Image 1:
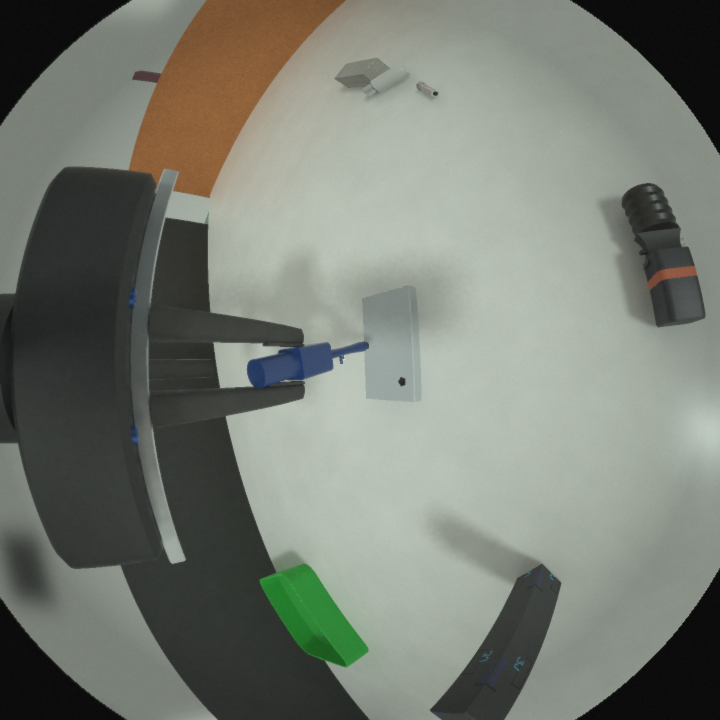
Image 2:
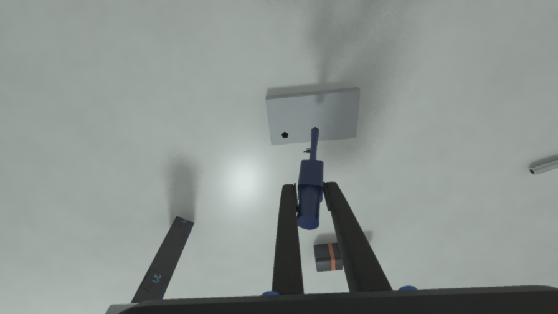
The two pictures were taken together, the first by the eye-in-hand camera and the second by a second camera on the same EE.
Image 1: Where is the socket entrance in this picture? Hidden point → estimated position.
(402, 381)
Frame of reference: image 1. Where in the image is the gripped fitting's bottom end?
(365, 345)
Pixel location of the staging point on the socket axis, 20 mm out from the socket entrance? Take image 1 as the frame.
(380, 384)
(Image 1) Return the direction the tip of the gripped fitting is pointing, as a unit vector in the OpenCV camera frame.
[0.57, -0.18, 0.80]
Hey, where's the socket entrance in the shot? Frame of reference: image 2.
(284, 135)
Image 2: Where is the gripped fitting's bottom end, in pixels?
(315, 129)
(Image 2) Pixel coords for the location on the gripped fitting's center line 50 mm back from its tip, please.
(310, 183)
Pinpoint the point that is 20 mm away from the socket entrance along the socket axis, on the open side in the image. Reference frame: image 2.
(285, 147)
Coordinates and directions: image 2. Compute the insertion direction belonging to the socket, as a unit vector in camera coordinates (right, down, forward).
[0.00, -0.51, 0.86]
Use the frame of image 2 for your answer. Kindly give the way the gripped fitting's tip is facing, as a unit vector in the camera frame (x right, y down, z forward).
[0.16, -0.66, 0.73]
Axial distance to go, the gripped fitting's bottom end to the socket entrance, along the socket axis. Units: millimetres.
18.6 mm
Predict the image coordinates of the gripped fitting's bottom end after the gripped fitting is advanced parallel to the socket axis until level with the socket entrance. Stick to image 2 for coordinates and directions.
(311, 119)
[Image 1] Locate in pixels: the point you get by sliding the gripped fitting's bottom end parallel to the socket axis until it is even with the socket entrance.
(386, 346)
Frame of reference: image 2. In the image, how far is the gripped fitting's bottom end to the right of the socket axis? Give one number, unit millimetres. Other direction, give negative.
22.5
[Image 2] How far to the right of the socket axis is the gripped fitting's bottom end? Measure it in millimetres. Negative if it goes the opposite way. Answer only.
22.5
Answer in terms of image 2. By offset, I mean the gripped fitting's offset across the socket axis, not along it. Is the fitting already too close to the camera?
Yes
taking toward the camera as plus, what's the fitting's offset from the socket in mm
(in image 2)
+8.5 mm
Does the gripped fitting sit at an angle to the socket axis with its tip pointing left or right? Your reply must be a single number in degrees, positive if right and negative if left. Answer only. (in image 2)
11
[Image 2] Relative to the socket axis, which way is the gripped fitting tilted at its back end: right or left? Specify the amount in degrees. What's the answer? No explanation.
Left, 11 degrees
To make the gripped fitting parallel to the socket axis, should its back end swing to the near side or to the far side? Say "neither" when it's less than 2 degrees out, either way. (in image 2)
Near side
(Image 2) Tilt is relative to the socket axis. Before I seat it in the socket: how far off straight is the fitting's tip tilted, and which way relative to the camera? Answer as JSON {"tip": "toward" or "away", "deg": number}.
{"tip": "toward", "deg": 9}
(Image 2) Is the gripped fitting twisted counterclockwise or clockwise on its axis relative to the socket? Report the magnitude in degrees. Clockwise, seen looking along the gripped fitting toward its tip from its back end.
Unclear from this view: somewhere between 8 degrees clockwise and 26 degrees counterclockwise. A closer look or another angle would help.
